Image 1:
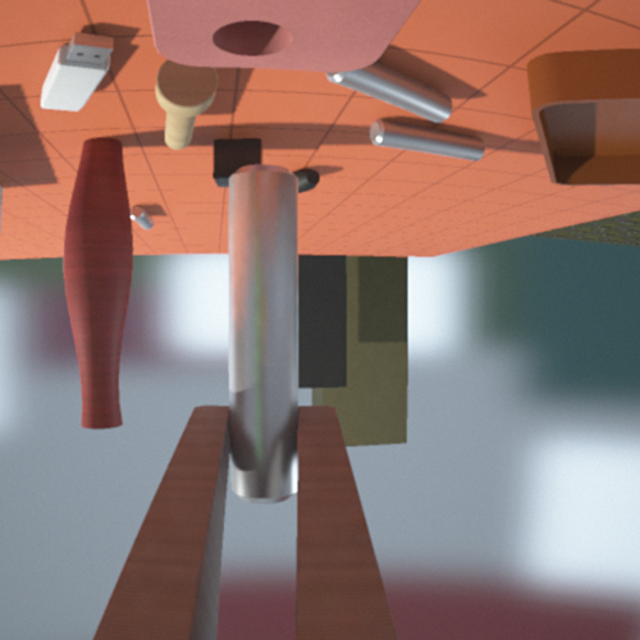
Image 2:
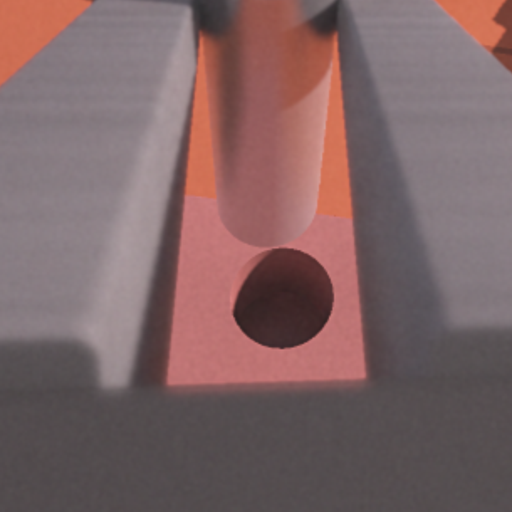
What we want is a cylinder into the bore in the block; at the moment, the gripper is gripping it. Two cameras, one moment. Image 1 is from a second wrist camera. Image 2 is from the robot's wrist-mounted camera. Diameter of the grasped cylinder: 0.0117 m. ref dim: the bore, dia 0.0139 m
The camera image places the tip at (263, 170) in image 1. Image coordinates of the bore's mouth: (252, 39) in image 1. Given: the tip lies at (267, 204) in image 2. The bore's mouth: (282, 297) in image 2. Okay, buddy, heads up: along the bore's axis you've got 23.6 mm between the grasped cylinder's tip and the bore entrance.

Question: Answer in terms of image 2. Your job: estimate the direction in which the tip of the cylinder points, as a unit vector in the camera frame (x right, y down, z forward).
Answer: [-0.10, 0.52, 0.85]
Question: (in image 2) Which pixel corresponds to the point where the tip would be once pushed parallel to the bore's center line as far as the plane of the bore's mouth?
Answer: (267, 270)
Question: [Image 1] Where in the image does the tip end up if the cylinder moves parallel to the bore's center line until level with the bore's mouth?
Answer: (265, 48)
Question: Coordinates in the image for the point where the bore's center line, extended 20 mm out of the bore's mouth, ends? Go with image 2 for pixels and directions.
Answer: (284, 245)
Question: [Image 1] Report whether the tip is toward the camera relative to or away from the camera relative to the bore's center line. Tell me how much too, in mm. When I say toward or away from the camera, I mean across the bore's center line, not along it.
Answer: 3.5 mm away
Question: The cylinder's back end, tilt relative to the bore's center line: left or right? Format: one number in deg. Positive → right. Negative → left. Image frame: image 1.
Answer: 0
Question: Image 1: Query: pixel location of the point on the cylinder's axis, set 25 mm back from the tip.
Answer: (263, 317)
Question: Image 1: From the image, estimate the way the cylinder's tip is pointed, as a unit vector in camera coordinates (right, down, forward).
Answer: [0.00, -1.00, -0.06]
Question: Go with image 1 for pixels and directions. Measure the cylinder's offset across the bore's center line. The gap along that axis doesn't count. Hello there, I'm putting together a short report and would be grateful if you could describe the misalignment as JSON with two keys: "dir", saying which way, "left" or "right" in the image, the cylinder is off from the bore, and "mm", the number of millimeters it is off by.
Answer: {"dir": "right", "mm": 2.4}
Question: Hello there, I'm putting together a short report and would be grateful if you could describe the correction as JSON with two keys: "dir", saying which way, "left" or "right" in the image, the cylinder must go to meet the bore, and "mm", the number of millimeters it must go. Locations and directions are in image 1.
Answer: {"dir": "left", "mm": 2.4}
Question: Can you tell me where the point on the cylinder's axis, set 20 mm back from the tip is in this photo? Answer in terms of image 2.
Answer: (268, 130)
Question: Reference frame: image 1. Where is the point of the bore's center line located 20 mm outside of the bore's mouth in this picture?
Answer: (249, 145)
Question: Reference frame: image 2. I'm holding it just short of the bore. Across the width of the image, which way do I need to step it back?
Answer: To the right.
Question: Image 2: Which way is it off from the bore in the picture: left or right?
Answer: Left
